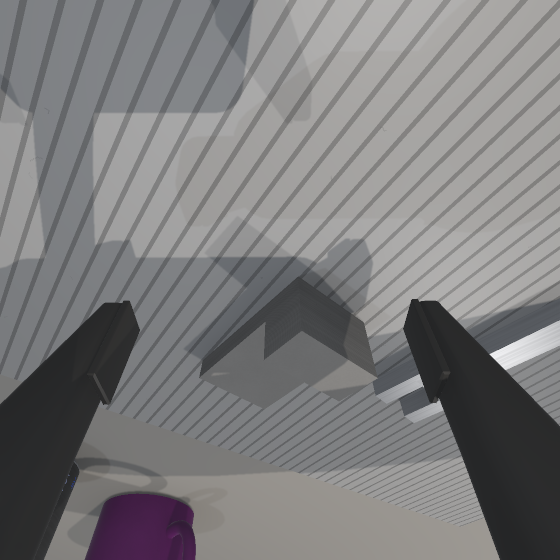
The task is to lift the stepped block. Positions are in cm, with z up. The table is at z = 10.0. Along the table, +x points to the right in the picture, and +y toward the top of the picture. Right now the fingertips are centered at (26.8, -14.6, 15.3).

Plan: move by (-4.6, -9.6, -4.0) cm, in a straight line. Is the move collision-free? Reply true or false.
false

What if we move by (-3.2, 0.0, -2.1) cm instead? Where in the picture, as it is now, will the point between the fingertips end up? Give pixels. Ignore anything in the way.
(183, 274)

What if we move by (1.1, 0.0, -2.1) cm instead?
(301, 275)

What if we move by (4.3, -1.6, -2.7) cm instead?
(378, 297)

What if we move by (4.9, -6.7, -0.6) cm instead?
(384, 413)

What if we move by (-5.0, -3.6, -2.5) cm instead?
(157, 335)

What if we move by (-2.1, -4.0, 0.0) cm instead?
(219, 389)
